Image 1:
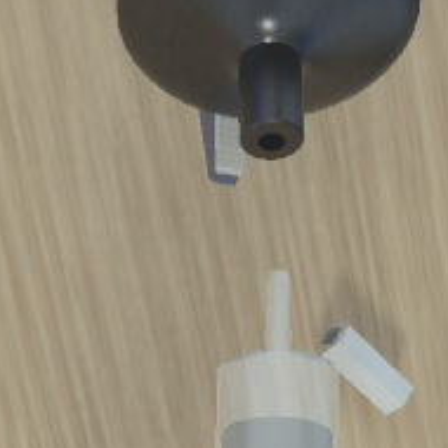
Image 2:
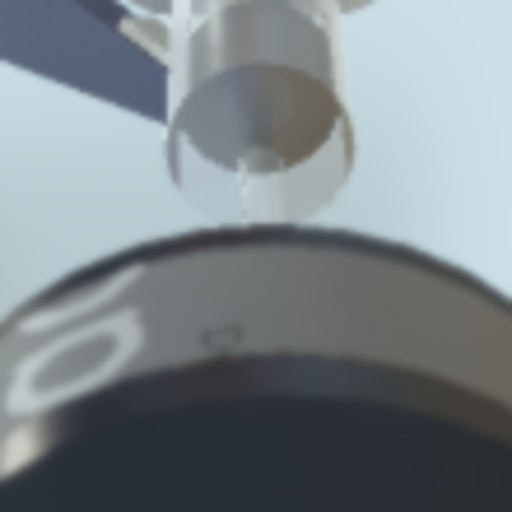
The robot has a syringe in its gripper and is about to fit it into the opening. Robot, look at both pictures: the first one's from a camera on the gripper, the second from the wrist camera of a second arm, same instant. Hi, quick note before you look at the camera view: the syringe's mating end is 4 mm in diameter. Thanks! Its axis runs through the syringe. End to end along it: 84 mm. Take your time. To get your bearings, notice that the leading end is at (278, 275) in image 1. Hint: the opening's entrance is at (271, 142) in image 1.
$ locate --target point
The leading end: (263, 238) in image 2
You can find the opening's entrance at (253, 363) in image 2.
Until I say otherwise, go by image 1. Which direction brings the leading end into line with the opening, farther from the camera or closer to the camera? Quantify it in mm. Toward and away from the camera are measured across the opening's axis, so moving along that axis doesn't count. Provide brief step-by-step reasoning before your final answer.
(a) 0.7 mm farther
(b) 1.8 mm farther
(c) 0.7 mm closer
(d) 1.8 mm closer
Image 1: leading end at (278, 275), opening at (271, 142)
Image 2: leading end at (263, 238), opening at (253, 363)
Let g be the gap along the axis, d the offset away from image 1's camera, and s the offset to the right in image 1
s ≈ 0.4 mm
In image 1 it looks 19.1 mm out along the axis: 0.82 g + 0.57 d = 19.1
In image 2 it looks 1.5 mm across the axis (right is positive): 0.91 d - 0.42 s = 1.5
Solving: g = 22.0 mm, d = 1.8 mm
Final answer: d

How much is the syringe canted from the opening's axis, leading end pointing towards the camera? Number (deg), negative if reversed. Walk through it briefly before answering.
If it were straight, the syringe would be seen about 62° from end-on
It's seen about 62° from end-on
Its back end leans 62 - 62 = 0°
Final answer: 0

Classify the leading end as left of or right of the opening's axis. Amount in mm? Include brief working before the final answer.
Leading end at (278, 275), opening at (271, 142)
Gap along the axis ≈ 22.1 mm
Pushed straight in, it lands at (274, 148)
Its miss has a component of 2.8 px right
Scale that way ≈ 6.33 px/mm
Offset = 2.8 / 6.33 = 0.4 mm
Final answer: Right, 0.4 mm

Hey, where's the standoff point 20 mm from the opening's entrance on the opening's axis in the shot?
(275, 257)

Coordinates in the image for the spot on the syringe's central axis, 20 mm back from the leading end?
(277, 397)

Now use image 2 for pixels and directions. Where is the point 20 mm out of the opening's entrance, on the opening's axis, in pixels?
(247, 239)

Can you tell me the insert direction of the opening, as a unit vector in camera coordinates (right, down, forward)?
[0.00, 0.56, -0.83]

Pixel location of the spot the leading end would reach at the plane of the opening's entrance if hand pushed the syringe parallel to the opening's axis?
(273, 374)

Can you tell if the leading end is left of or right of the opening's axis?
Right

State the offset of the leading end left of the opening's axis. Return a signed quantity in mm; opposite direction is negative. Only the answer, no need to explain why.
-1.5
